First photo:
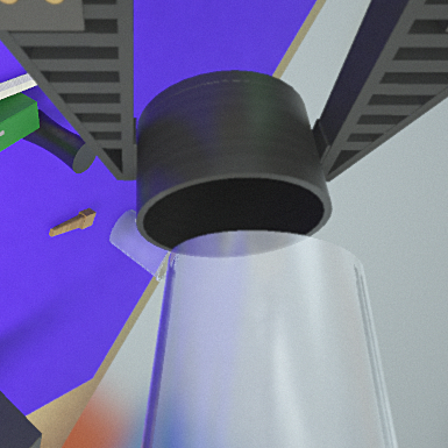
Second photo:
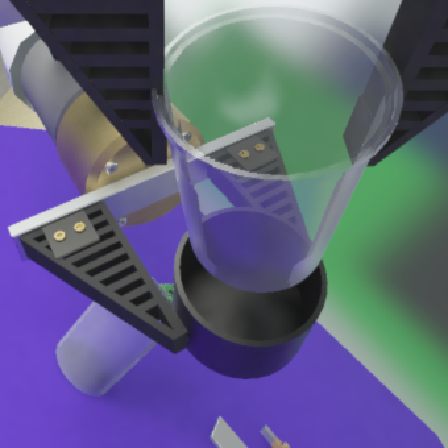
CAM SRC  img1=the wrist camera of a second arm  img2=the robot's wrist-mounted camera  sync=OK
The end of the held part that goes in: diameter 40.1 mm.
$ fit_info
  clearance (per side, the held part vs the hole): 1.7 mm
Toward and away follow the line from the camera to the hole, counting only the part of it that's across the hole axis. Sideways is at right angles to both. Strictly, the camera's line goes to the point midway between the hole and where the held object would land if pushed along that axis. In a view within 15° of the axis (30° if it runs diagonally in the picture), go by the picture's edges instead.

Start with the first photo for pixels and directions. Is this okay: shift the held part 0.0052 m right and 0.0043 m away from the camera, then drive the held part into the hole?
No. That move goes the wrong way. Swing the held part's back end 7° right, pivoting on its tip. Move the held part 0.0052 m left and 0.0043 m away from the camera. Then slide it straight in.
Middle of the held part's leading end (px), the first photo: [259, 269]
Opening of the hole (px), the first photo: [230, 223]
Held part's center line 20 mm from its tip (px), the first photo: [261, 368]
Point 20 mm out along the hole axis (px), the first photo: [240, 304]
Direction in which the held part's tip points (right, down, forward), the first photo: [0.15, -0.84, 0.52]
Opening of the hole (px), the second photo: [249, 269]
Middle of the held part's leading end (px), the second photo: [255, 226]
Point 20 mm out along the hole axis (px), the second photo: [259, 234]
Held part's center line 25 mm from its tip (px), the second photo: [260, 180]
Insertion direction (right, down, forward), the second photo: [0.00, 0.67, 0.74]
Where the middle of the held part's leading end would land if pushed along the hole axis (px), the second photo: [249, 250]
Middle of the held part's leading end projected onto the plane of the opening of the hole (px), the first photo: [251, 213]
